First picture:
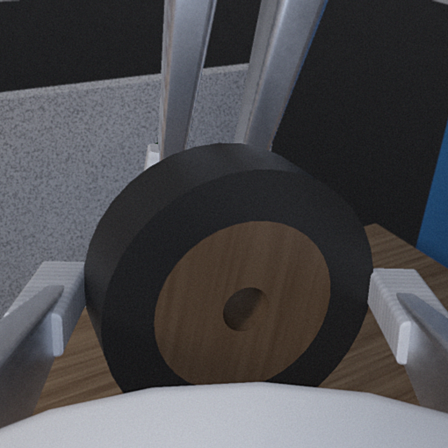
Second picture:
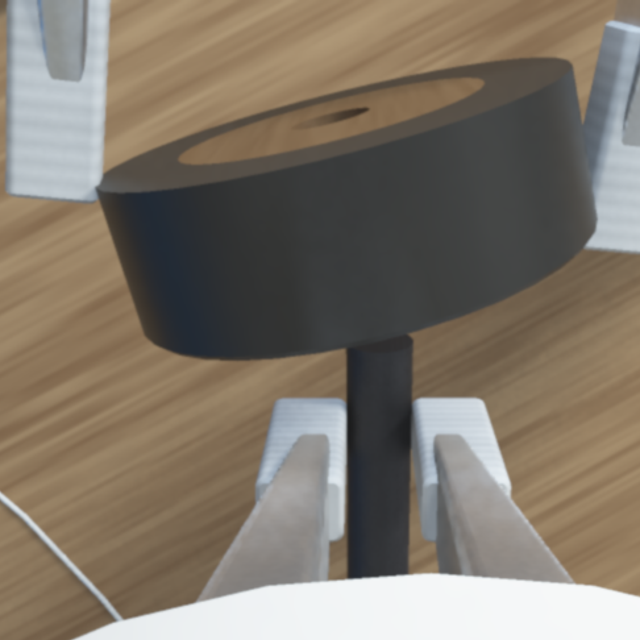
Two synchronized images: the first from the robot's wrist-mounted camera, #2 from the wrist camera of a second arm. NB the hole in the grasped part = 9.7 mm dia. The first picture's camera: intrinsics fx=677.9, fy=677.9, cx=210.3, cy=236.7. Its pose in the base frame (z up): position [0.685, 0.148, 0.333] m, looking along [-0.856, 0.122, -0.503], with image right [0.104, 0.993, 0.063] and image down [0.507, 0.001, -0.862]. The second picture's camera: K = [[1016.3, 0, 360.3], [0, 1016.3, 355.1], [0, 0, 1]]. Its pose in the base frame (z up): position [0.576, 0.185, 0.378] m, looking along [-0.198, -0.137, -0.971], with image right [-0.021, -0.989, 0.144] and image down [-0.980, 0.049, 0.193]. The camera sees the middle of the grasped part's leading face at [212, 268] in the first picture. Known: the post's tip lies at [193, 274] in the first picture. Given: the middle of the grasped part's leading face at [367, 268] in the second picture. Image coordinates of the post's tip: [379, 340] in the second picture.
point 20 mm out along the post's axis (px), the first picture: [202, 311]
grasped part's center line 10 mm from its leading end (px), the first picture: [229, 289]
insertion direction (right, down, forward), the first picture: [-0.12, -0.34, 0.93]
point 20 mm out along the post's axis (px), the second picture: [380, 195]
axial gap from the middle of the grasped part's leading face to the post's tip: 12.4 mm
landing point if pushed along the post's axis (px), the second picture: [366, 359]
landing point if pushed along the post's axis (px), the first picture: [206, 248]
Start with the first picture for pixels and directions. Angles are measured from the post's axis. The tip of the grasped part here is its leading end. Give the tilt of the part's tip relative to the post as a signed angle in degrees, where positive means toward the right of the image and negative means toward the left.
-12°
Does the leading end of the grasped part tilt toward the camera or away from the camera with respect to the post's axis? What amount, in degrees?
toward, 7°
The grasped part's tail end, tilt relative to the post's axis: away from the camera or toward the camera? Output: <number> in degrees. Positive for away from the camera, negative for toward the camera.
7
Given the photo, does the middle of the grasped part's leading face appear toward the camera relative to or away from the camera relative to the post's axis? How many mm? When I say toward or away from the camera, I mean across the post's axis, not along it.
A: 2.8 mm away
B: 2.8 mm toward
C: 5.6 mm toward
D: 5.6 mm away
C
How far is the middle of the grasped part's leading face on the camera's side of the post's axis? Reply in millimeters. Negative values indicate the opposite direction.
5.6
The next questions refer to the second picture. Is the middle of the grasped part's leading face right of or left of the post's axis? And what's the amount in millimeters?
left, 1.7 mm
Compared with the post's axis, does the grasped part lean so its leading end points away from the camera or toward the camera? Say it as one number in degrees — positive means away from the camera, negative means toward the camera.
-1
